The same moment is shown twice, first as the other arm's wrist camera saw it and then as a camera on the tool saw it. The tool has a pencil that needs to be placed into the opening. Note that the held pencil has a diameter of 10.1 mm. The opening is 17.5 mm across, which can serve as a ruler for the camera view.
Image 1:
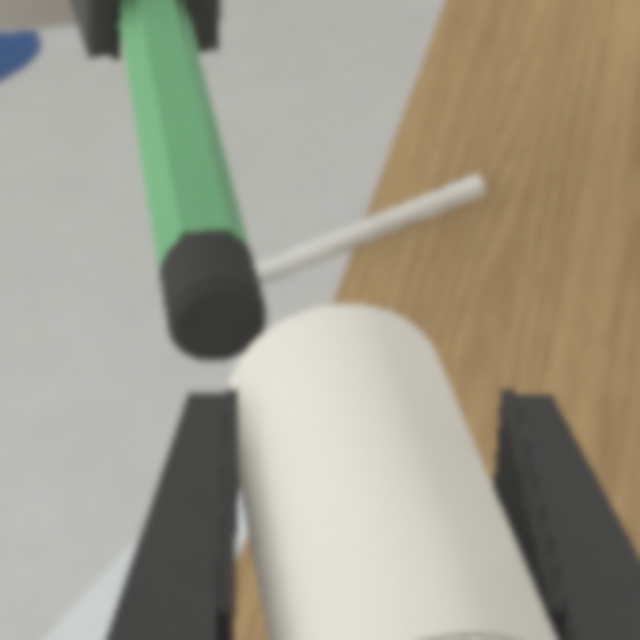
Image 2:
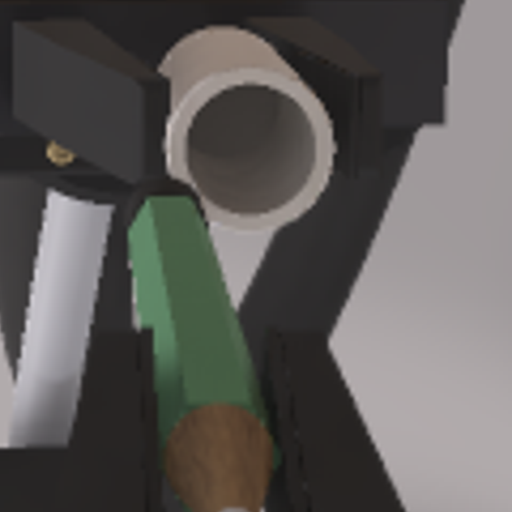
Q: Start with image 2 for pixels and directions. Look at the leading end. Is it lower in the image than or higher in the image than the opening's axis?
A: Lower
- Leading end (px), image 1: (218, 325)
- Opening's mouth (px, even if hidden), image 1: (334, 396)
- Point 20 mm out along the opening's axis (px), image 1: (300, 286)
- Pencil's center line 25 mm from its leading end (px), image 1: (192, 199)
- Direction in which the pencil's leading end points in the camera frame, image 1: [0.17, 0.37, -0.91]
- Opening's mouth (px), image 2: (250, 149)
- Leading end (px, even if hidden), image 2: (164, 213)
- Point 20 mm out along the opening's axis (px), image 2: (266, 178)
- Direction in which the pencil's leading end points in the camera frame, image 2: [-0.06, -0.03, 1.00]
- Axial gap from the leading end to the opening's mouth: 2.4 mm
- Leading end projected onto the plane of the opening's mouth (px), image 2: (163, 209)
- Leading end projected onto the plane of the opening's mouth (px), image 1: (221, 339)
